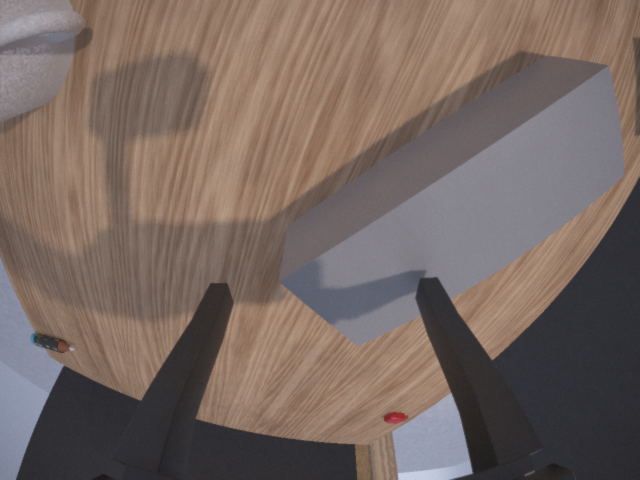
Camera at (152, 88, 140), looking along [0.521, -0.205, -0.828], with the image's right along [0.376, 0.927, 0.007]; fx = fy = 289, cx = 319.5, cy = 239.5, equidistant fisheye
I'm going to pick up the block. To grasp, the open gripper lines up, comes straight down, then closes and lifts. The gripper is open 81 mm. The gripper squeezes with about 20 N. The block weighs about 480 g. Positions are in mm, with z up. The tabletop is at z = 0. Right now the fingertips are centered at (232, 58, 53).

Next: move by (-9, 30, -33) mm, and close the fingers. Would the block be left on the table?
Yes

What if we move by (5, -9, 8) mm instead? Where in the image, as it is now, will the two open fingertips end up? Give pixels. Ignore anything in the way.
(217, 318) and (404, 314)

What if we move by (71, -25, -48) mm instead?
(270, 320) and (382, 317)

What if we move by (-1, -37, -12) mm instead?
(179, 292) and (335, 293)

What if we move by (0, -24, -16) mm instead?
(200, 283) and (361, 281)

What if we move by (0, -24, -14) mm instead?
(200, 285) and (362, 283)

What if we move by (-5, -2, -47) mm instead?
(242, 228) and (389, 224)

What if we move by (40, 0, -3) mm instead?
(274, 341) and (426, 334)
